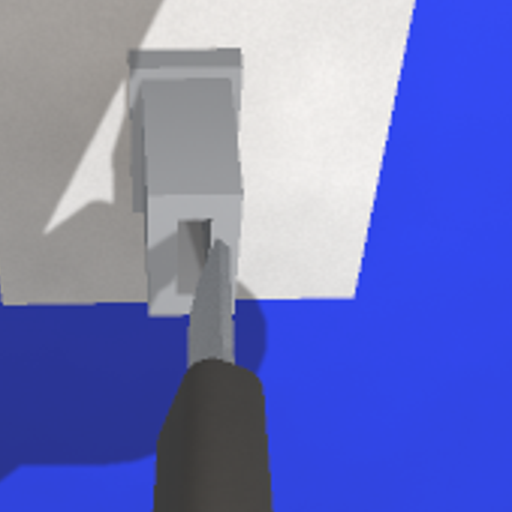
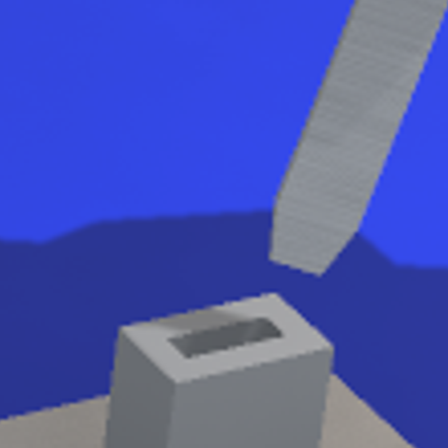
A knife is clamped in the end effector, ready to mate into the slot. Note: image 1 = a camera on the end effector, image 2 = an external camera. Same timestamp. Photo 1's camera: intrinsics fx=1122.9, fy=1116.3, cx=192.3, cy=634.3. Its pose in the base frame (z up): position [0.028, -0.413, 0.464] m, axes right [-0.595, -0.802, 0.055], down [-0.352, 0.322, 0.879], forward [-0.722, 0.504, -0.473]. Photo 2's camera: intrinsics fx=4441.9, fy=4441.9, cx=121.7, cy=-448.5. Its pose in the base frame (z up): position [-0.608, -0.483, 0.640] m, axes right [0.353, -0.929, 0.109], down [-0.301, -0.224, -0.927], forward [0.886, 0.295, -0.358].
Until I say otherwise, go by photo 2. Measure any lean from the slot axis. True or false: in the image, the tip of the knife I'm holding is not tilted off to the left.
False
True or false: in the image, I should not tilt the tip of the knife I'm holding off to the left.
True
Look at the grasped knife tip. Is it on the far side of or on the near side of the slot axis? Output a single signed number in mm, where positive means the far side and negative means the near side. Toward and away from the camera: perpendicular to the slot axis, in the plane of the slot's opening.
4
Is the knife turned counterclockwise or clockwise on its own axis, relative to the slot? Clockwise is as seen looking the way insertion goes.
clockwise
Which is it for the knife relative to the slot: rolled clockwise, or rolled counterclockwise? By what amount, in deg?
20.4 degrees clockwise
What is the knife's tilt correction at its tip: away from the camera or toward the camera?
The tip needs 15.8° away from the camera.
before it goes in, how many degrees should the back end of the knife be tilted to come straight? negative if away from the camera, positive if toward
+15.8°
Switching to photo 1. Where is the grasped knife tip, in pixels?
(208, 261)
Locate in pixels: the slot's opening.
(193, 258)
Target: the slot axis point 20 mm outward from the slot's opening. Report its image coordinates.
(200, 348)
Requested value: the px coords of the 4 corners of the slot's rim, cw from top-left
(177, 219), (211, 219), (207, 294), (176, 295)
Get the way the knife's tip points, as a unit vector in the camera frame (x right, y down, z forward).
[0.01, -0.66, 0.75]
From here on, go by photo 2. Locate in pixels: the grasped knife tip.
(295, 267)
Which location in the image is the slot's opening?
(226, 337)
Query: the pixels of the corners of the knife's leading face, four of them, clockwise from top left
(269, 258), (319, 273), (320, 275), (270, 260)
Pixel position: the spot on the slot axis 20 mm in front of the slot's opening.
(243, 211)
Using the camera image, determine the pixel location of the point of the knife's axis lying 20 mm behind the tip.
(347, 136)
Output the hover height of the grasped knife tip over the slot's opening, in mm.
10
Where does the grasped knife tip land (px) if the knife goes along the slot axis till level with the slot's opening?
(286, 330)
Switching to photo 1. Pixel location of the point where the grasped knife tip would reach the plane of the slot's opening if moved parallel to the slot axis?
(204, 215)
